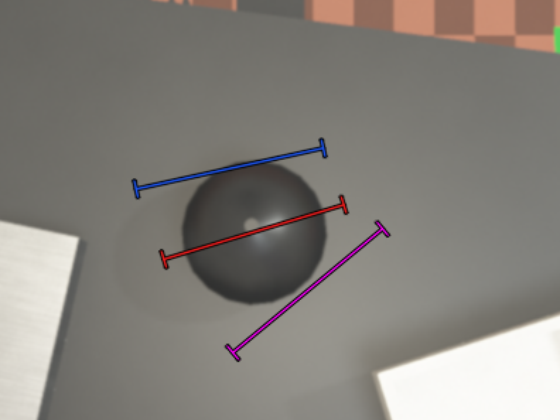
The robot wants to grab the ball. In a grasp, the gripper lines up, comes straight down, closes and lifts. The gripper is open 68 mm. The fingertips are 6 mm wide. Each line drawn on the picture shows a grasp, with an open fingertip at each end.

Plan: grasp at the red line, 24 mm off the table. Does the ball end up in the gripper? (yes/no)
yes
